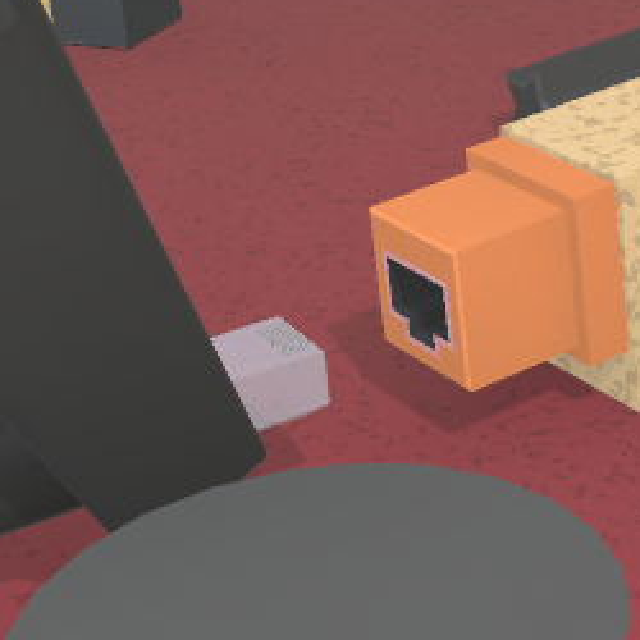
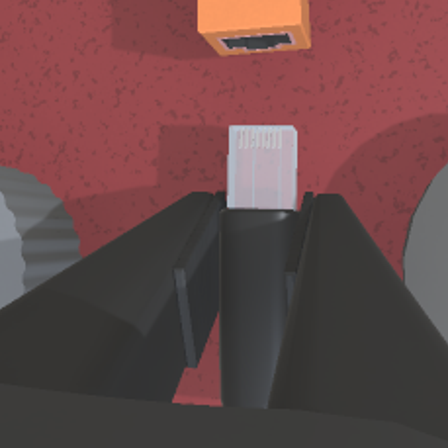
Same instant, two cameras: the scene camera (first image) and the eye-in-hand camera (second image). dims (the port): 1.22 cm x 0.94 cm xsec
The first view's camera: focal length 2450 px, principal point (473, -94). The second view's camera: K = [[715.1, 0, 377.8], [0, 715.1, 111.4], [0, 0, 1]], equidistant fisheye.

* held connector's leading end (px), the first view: (305, 359)
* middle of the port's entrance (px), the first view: (417, 299)
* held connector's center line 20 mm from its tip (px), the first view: (144, 412)
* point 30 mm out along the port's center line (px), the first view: (194, 386)
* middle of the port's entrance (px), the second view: (257, 41)
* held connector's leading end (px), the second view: (263, 127)
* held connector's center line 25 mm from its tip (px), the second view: (261, 265)
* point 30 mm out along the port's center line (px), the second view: (265, 204)
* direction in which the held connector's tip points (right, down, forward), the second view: [0.00, -0.98, 0.18]
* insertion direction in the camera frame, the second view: [-0.07, -0.98, 0.16]
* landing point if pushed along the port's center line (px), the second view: (260, 43)
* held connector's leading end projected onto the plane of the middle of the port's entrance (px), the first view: (420, 313)
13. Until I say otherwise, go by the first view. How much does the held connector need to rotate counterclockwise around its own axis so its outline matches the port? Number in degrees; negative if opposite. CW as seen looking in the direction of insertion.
0
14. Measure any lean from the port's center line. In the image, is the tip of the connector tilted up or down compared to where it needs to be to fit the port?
down
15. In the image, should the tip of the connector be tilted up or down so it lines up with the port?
up
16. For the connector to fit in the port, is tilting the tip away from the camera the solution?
Yes
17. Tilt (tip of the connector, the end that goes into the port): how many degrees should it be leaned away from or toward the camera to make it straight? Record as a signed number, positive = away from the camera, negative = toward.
3°
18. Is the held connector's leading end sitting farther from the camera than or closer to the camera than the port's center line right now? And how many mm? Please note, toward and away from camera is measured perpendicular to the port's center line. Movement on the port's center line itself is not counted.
1 mm farther
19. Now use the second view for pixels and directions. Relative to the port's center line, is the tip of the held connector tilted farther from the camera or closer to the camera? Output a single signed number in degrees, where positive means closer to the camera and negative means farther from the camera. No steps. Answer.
0
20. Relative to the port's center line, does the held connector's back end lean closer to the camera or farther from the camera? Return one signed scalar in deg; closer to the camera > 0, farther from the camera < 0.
0
